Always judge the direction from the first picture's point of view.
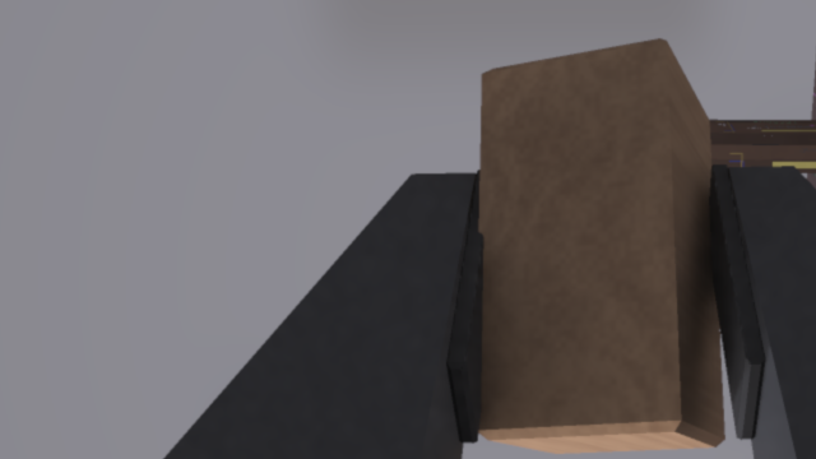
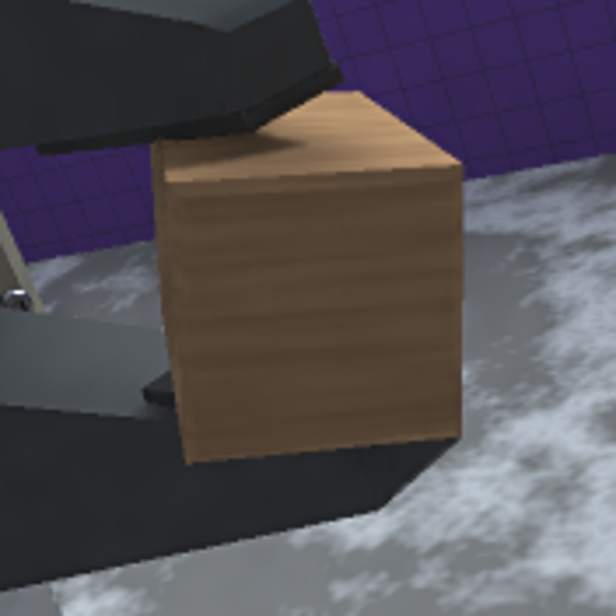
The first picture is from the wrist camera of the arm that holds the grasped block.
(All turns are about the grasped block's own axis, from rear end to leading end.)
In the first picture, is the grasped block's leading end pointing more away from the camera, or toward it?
Away
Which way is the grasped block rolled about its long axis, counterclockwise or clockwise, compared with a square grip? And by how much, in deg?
Counterclockwise, 17.8 degrees
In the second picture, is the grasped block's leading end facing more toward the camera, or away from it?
Toward
